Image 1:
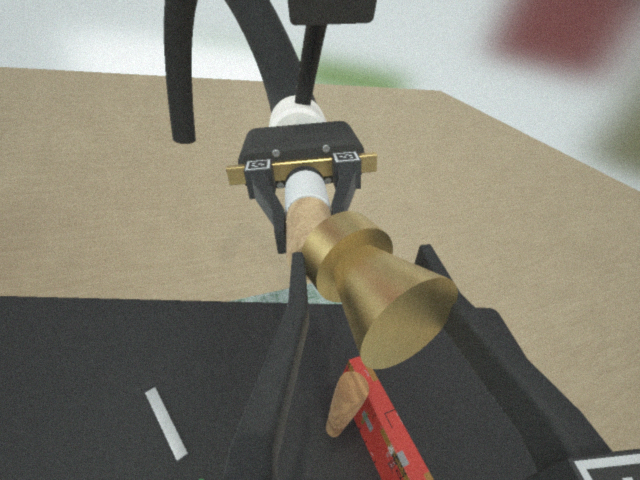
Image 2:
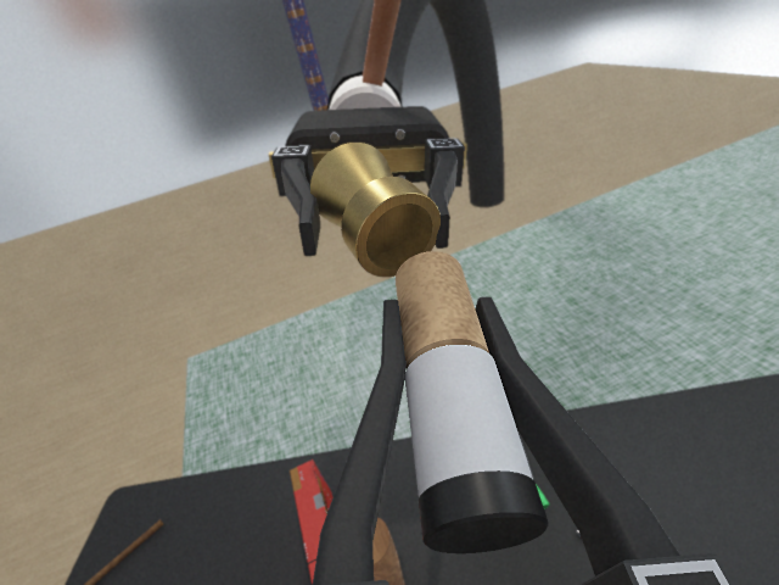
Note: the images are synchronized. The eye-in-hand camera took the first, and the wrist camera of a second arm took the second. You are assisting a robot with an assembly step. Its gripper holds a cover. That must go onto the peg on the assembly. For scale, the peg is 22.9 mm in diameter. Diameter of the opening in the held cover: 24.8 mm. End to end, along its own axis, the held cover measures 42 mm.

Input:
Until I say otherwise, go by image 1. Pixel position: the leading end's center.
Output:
(338,247)
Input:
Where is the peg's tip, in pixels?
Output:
(314,262)
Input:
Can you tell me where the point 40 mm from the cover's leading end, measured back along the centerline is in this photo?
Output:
(406,320)
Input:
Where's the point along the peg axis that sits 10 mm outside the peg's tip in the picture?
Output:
(316,278)
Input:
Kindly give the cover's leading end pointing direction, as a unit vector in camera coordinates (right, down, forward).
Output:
[-0.46, -0.52, 0.72]
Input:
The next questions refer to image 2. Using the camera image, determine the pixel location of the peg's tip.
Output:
(428,274)
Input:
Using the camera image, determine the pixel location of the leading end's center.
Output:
(400,238)
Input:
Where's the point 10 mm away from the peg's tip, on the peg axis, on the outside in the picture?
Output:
(424,256)
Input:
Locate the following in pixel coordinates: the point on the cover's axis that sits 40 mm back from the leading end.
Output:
(354,188)
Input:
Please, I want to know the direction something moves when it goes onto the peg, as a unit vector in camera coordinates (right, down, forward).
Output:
[0.07, 0.69, -0.72]
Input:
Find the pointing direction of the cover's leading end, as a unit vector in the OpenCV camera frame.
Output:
[0.44, 0.59, -0.67]
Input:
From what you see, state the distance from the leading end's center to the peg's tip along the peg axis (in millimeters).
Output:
6.3 mm
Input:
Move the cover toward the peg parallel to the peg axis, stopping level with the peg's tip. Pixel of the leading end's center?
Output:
(402,249)
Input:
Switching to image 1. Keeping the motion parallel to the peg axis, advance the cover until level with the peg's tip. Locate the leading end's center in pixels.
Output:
(336,238)
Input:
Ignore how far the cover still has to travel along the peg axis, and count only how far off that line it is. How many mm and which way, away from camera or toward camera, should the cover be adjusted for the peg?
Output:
10.0 mm away from the camera.
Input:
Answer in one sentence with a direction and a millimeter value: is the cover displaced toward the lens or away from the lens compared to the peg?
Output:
It is displaced 10.0 mm toward the lens.
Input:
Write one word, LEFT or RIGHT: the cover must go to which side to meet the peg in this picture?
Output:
LEFT
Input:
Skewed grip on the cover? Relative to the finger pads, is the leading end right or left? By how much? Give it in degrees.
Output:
Left, 22.3°
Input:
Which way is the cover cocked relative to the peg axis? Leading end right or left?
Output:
Left
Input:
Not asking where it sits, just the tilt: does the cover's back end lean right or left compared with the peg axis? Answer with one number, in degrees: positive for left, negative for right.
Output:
-21.9
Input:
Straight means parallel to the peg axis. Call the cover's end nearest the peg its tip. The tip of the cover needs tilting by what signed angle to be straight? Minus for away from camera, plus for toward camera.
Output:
-5.0°
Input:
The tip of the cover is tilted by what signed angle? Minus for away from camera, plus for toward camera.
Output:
+5.0°
